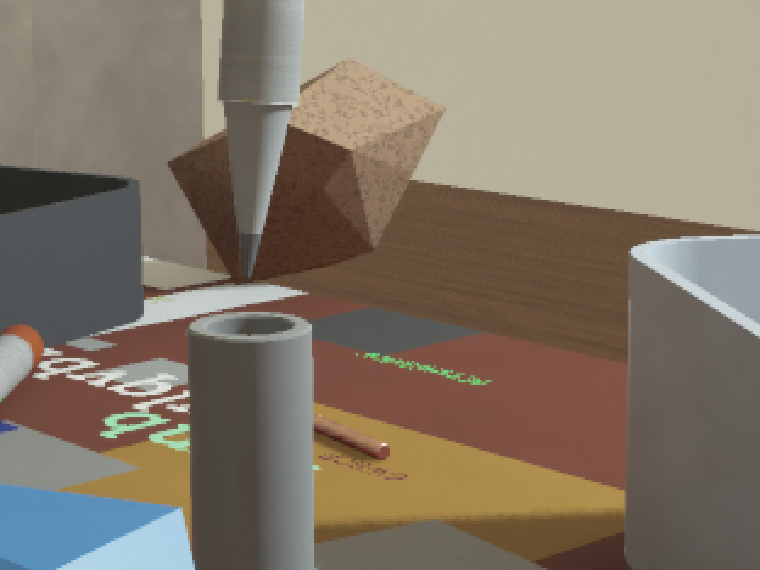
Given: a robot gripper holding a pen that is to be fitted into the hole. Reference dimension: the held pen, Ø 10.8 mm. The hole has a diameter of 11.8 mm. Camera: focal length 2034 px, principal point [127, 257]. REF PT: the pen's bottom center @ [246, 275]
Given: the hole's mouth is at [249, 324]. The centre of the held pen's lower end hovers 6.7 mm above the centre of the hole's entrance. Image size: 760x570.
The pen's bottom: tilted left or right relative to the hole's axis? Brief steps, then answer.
Bottom at [246, 275]
30 mm back along its center line: [261, 50]
If it were straight, that would be at [243, 51]
The difference has a component of 18.1 px right
At about 7.61 px/mm, that's 18.1 / 7.61 = 2.4 mm
Its rear end leans asin(2.4 / 30) = 5° that way, so its bottom points left
=> left
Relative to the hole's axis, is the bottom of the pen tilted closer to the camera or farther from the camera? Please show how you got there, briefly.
If it were straight, the pen would be seen about 78° from end-on
It's seen about 85° from end-on
Its rear end leans 85 - 78 = 7° farther from the camera, so its bottom points closer to the camera
=> closer
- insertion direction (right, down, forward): [0.03, 0.98, 0.19]
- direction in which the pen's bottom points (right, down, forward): [-0.06, 1.00, 0.08]
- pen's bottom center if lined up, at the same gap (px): [248, 276]
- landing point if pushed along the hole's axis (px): [247, 324]
